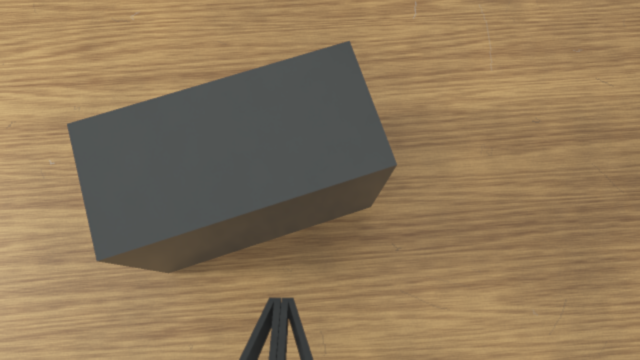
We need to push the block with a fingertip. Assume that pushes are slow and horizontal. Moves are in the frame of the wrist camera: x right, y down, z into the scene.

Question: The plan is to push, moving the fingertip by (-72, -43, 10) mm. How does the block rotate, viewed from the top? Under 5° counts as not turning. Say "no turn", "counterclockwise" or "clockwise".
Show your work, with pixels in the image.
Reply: The push goes from (281, 306) to (63, 168).
In the image, it goes mostly left.
The center of mass is at (246, 173). Projected to the push's height, it's at (234, 151).
The push's line passes below the center of mass.
Pushing left, below the center of mass, turns it clockwise.
Answer: clockwise

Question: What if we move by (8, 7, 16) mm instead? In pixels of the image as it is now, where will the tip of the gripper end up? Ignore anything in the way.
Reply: (307, 316)

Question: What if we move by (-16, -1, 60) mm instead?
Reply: (256, 267)

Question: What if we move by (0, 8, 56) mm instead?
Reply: (292, 291)
